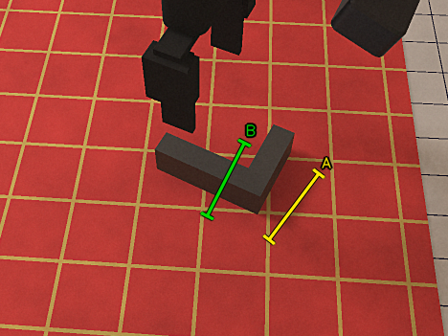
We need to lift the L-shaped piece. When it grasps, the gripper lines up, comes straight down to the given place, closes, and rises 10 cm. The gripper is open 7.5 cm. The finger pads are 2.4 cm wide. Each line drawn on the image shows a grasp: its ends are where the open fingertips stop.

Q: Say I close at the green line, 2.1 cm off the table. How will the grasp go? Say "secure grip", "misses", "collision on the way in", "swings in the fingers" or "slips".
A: secure grip
